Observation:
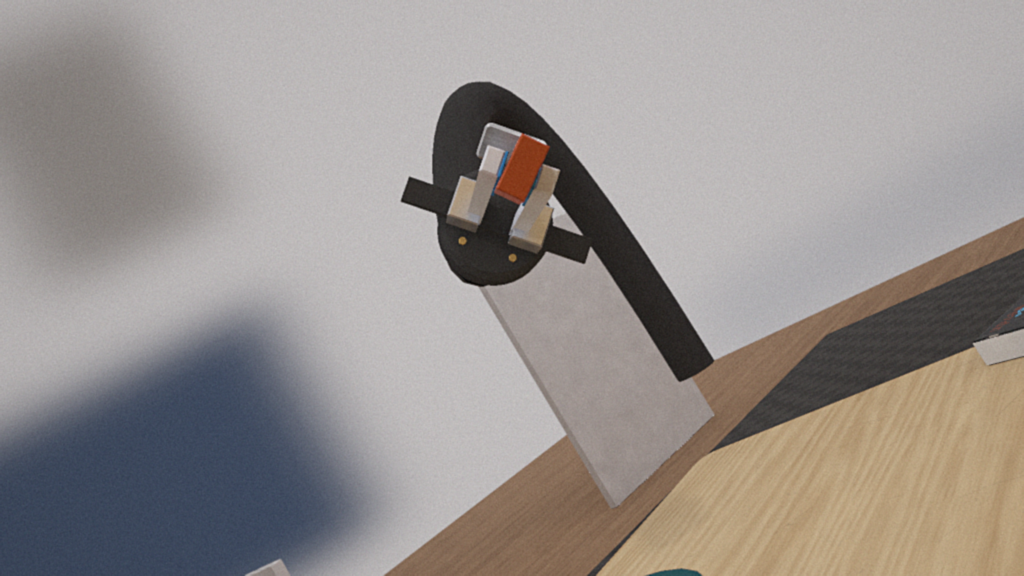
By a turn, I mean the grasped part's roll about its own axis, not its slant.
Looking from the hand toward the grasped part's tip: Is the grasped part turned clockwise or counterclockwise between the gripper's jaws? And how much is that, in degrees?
6.3° counterclockwise

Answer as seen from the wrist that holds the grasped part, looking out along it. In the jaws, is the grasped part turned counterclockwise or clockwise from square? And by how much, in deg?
6.3° counterclockwise

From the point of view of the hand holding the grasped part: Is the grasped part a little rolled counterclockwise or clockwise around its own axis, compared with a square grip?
counterclockwise
